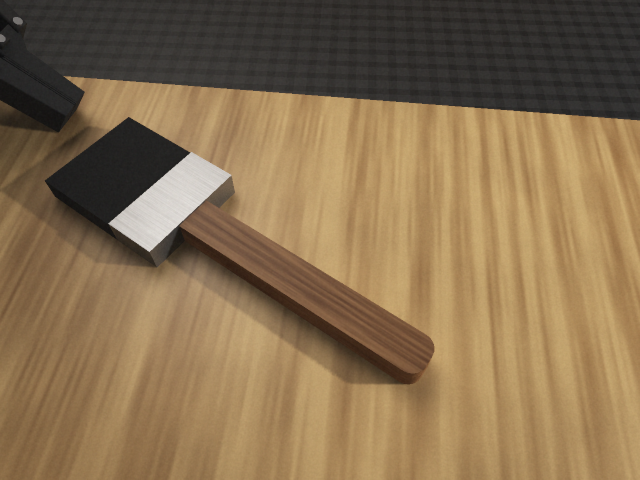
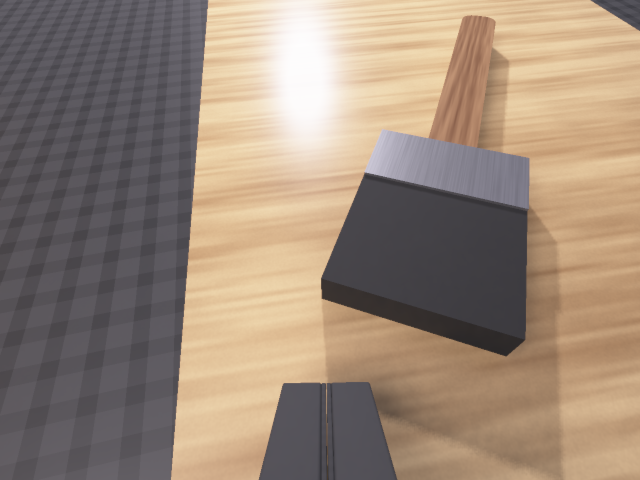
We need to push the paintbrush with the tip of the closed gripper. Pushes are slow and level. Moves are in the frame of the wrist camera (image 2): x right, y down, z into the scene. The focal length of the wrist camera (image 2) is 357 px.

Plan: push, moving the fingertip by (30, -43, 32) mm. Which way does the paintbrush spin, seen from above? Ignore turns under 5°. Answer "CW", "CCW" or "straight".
straight

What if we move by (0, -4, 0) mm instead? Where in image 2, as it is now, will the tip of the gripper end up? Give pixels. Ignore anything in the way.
(326, 397)

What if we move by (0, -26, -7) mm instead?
(327, 312)
